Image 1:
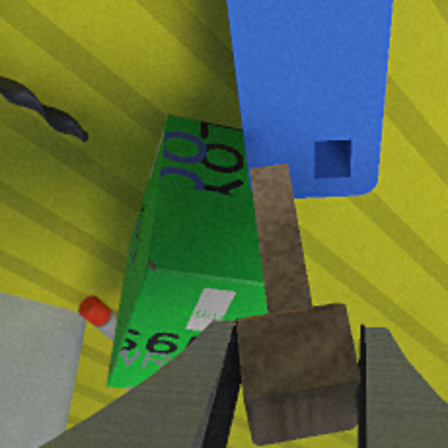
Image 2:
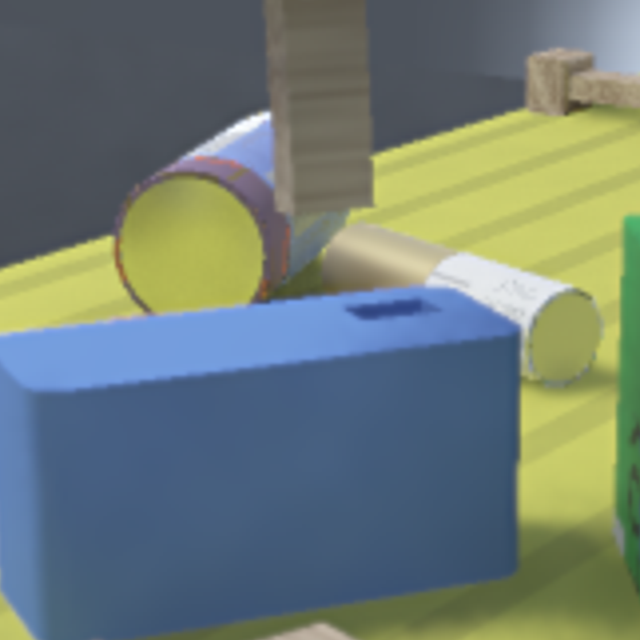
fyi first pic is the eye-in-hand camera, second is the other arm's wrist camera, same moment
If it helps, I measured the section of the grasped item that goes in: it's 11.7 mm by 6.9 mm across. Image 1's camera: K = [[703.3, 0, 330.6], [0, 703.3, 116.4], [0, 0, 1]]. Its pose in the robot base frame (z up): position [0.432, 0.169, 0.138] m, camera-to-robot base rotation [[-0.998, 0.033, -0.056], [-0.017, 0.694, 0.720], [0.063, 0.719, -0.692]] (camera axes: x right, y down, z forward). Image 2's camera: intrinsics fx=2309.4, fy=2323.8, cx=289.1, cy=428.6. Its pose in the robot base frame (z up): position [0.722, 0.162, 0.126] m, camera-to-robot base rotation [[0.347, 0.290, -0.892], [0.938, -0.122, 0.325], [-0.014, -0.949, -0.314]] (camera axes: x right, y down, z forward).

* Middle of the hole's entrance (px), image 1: (332, 159)
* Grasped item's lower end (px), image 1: (270, 186)
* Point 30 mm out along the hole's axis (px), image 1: (342, 278)
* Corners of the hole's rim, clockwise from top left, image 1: (314, 141), (351, 139), (350, 177), (315, 178)
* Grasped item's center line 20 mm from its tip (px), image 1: (284, 278)
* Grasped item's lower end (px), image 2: (325, 209)
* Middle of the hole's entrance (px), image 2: (392, 309)
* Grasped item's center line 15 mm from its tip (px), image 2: (319, 97)
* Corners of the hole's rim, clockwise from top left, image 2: (340, 307), (421, 297), (444, 311), (362, 321)
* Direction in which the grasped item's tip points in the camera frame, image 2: [0.05, 0.98, 0.21]
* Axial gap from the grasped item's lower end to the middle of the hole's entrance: 19 mm
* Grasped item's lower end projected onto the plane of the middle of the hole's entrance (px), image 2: (326, 344)
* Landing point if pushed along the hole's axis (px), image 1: (270, 113)
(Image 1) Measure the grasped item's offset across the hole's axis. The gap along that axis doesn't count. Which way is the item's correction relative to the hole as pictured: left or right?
Right
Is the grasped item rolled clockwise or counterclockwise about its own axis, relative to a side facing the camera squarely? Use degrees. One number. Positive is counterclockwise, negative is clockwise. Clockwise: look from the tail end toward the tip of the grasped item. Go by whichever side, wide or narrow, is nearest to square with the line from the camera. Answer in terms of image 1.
-2
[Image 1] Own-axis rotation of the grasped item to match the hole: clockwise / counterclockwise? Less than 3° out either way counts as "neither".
neither
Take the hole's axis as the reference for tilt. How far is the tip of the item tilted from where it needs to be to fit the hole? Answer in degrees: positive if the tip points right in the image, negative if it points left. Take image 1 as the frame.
-6°
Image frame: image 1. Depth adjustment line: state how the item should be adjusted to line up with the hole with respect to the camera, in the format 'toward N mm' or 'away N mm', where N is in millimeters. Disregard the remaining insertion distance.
away 16 mm
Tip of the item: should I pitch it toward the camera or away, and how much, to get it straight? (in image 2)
Away, 6°
